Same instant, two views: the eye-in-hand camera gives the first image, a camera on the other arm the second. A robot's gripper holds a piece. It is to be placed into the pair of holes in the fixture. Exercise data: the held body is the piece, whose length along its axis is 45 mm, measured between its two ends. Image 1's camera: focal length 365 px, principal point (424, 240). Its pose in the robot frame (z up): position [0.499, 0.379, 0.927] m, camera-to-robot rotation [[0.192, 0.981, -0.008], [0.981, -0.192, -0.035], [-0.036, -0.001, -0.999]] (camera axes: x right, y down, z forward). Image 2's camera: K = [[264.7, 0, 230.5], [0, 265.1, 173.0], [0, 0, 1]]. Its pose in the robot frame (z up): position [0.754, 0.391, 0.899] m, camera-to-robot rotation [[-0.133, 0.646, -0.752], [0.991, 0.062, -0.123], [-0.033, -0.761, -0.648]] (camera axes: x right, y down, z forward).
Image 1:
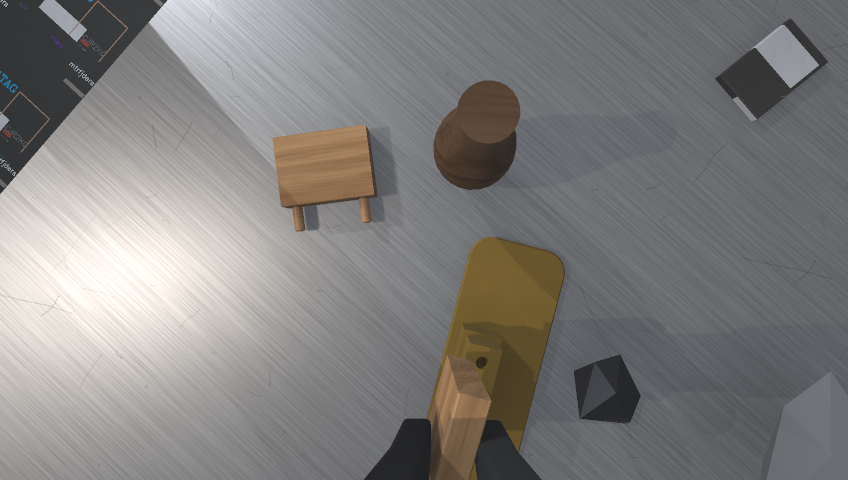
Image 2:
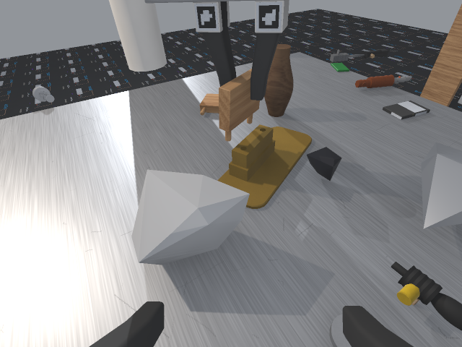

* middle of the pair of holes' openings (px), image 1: (472, 401)
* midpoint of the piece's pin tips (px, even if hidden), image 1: (440, 400)
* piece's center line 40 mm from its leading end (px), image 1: (451, 463)
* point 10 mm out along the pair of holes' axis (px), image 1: (474, 412)
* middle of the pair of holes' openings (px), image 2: (253, 138)
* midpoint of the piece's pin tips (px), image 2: (239, 131)
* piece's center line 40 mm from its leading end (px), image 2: (242, 85)
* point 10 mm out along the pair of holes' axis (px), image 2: (253, 128)
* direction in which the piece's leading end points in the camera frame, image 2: [-0.03, 0.74, 0.68]
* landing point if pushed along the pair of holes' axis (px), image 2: (239, 135)
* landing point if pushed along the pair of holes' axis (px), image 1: (440, 396)
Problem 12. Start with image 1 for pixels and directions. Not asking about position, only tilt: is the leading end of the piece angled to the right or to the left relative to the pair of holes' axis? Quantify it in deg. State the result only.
left, 4°
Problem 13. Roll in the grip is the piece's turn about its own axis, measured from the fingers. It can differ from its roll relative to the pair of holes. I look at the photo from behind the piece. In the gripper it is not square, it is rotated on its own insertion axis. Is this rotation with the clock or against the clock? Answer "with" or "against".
with
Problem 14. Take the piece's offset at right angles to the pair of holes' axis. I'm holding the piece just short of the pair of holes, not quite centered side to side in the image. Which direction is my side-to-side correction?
Rightward.
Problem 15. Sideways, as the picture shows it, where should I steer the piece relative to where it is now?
Further right
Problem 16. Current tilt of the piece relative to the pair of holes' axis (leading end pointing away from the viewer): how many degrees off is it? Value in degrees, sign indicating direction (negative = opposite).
-1
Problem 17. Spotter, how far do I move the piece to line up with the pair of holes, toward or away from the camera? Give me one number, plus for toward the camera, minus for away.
-4 mm
